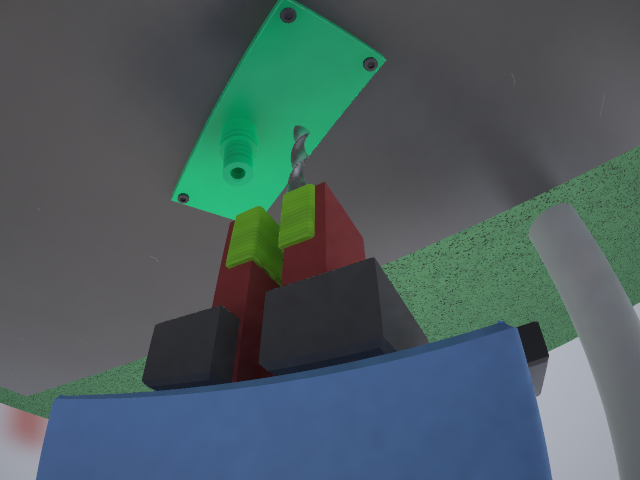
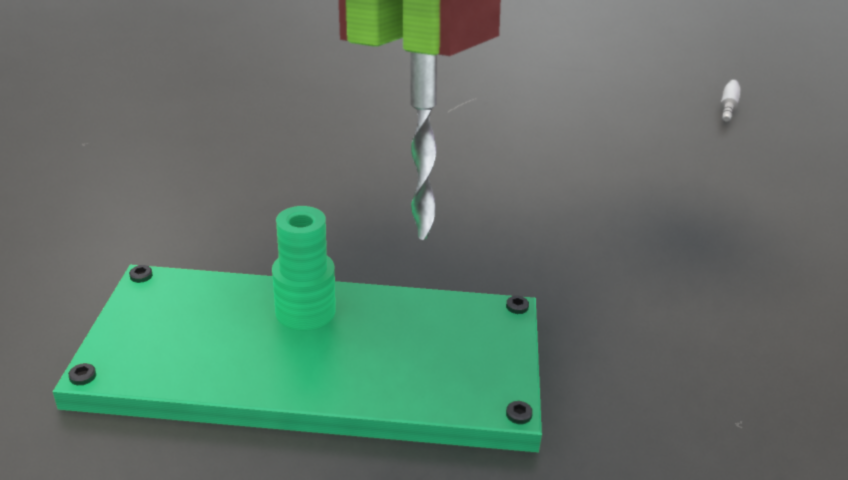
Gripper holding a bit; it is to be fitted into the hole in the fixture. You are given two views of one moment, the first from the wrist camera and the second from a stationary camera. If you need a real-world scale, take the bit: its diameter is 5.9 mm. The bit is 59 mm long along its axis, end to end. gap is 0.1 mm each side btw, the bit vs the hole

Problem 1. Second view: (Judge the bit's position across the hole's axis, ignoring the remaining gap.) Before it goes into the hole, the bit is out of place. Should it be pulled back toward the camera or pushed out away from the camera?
Pushed out
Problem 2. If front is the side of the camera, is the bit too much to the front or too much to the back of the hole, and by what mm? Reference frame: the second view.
Too much to the front, 14.0 mm.
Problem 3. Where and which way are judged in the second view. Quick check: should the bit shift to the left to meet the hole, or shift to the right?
It should shift to the left.
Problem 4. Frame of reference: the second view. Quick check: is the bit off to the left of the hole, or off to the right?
It's off to the right.
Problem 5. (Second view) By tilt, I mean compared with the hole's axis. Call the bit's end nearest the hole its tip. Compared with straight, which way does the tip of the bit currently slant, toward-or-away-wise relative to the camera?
Toward the camera
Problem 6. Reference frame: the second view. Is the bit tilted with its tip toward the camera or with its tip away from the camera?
It's tilted 9° with its tip toward the camera.
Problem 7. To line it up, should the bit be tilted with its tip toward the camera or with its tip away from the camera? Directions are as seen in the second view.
Tilt it 9° with its tip away from the camera.
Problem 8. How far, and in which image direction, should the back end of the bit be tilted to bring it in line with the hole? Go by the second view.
2° to the right
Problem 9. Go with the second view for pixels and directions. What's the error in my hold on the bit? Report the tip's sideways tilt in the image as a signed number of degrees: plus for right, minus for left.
2°
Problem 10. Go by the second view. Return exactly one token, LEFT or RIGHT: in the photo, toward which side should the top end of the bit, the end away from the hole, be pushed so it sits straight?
RIGHT
